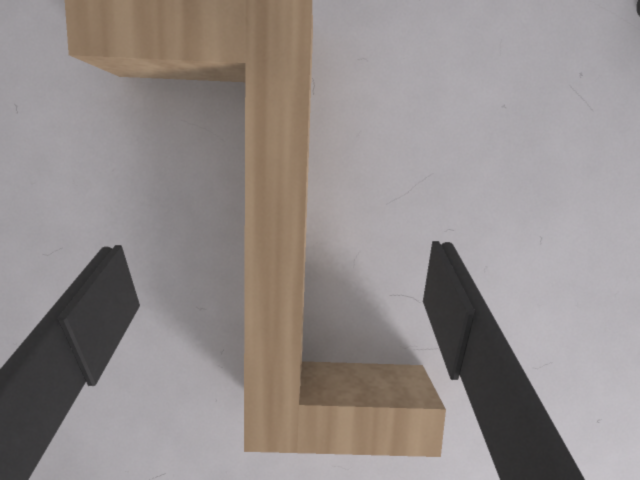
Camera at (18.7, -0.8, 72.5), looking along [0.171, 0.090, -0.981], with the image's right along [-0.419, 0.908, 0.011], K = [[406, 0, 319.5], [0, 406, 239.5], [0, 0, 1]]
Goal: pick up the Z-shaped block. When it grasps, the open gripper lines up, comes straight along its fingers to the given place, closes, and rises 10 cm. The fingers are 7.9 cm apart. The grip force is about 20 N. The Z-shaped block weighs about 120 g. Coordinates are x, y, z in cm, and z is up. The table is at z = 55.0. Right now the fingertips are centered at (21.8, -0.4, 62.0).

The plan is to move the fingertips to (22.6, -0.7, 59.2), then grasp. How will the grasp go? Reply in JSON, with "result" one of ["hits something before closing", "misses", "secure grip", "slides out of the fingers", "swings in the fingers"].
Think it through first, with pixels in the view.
Open fingertips: (153, 270) and (386, 267)
Their height above the table: 4.2 cm
Way in: clear.
Between the pads: nothing. They close 0.4 cm short of it.
Answer: {"result": "misses"}

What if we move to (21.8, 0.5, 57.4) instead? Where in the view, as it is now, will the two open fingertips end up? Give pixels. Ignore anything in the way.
(207, 252) and (415, 249)

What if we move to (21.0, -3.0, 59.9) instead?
(91, 200) and (347, 197)

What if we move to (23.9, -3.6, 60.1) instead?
(38, 278) and (290, 275)

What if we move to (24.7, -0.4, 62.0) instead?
(96, 368) and (378, 363)

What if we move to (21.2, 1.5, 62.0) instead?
(206, 286) and (498, 282)

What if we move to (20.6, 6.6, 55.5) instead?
(359, 274) and (540, 271)

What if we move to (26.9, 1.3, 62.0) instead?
(129, 451) and (398, 446)
